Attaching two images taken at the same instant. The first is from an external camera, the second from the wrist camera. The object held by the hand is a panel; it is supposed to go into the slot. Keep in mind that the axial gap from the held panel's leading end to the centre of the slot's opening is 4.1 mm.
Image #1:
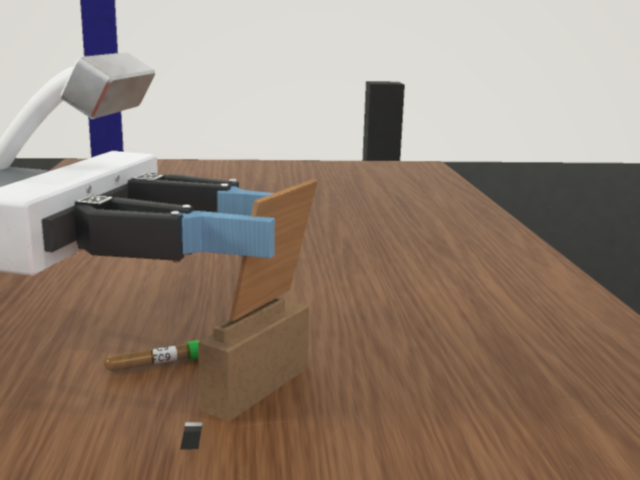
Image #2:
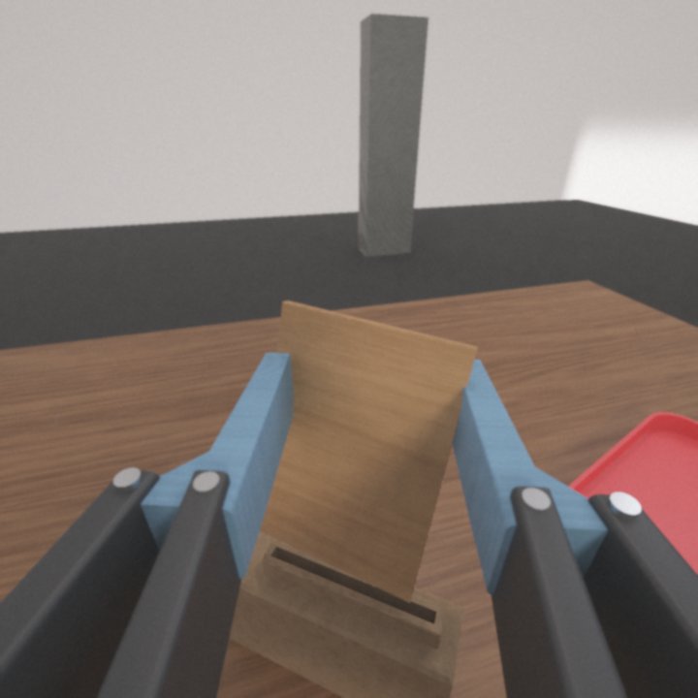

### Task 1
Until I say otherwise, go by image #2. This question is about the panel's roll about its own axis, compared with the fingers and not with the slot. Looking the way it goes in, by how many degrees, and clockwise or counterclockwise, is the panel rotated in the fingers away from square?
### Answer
It's rotated 19° clockwise away from square.
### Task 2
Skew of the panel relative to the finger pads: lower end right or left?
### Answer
left
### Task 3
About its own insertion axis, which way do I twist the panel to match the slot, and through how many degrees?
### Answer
Counterclockwise, through 2 degrees.
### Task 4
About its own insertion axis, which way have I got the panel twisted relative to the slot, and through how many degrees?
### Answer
Clockwise, through 2 degrees.
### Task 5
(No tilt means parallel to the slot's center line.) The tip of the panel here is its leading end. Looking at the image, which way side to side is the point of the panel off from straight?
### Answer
Left
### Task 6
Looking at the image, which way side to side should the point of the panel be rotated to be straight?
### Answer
Right
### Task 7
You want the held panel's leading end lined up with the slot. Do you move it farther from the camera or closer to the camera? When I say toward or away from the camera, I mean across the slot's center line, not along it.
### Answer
closer
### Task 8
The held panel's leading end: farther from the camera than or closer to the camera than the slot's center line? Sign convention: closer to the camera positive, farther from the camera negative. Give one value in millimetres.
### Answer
-5
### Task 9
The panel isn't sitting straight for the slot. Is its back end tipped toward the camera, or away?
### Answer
Away
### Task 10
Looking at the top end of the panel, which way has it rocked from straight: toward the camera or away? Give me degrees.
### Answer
Away from the camera, 13°
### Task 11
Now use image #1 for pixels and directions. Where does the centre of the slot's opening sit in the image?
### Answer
[251, 312]
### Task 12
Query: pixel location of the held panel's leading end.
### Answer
[261, 304]
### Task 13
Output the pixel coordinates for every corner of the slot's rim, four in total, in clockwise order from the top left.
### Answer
[218, 327], [275, 298], [280, 299], [223, 328]
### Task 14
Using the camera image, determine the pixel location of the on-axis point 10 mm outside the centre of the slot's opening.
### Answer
[251, 298]
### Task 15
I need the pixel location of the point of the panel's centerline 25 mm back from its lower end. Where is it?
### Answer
[268, 272]
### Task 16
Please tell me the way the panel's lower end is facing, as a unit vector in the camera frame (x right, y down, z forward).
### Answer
[-0.23, 0.85, 0.48]
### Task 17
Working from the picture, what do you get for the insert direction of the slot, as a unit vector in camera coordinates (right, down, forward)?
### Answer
[-0.03, 0.95, 0.30]
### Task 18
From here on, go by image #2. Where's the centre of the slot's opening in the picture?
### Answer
[348, 582]
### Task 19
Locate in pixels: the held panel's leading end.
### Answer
[329, 560]
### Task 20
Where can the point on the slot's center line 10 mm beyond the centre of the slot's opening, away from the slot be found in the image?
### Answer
[348, 564]
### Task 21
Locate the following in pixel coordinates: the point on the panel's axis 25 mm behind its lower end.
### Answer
[340, 499]
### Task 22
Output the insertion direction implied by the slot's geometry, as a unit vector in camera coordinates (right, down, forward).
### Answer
[0.00, 0.86, 0.50]
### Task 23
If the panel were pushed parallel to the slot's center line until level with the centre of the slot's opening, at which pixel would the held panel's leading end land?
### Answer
[329, 567]
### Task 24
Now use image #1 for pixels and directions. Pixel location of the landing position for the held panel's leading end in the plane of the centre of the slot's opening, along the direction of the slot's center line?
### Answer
[261, 309]
